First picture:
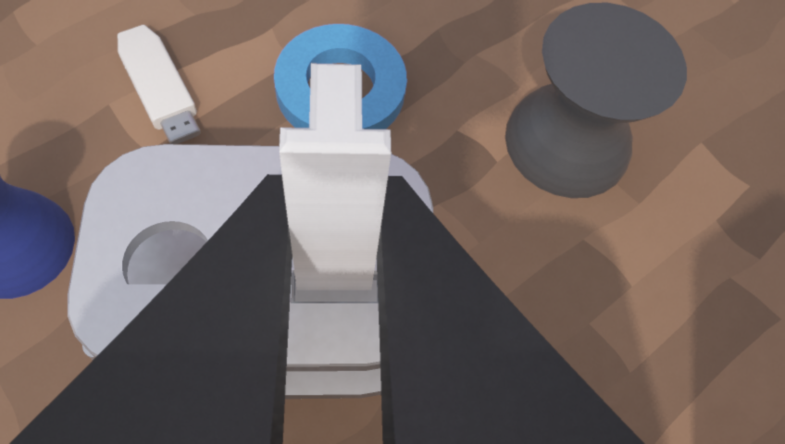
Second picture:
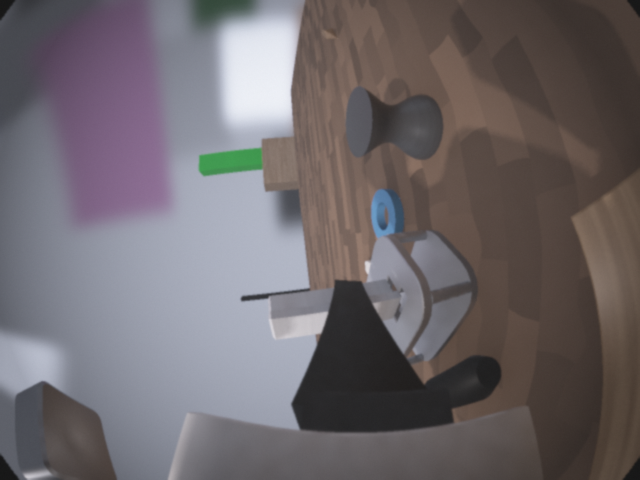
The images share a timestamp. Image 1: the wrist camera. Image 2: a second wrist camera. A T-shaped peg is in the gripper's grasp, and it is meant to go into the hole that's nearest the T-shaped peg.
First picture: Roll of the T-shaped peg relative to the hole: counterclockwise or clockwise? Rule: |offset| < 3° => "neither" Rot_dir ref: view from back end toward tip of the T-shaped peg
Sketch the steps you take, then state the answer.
Across its tip, its midline runs from [303, 257] to [366, 257]
Matched to the hole, that would run from [303, 257] to [366, 257]
So it's rolled about 0°
Answer: neither

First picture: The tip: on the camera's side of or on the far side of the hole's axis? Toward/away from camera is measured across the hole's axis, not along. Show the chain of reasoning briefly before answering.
The first picture: tip at [334, 257], hole at [336, 261]
The second picture: tip at [392, 295], hole at [393, 296]
Let g be the gap along the axis, d the offset away from the first picture's camera, and s the offset to the right in the first picture
s ≈ -0.4 mm
In the first picture it looks 0.8 mm out along the axis: 0.39 g + 0.92 d = 0.8
In the second picture it looks 0.5 mm out along the axis: 0.9 g + 0.26 d - 0.35 s = 0.5
Solving: g = 0.2 mm, d = 0.8 mm
Answer: far side
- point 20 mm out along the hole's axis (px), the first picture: [337, 216]
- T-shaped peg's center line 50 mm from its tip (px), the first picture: [335, 110]
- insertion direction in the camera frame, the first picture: [-0.08, 0.44, 0.90]
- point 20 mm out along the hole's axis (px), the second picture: [349, 304]
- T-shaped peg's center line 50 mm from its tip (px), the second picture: [274, 314]
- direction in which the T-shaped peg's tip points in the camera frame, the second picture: [0.98, -0.10, 0.19]
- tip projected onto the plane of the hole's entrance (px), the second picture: [392, 295]
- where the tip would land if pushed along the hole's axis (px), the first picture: [334, 258]
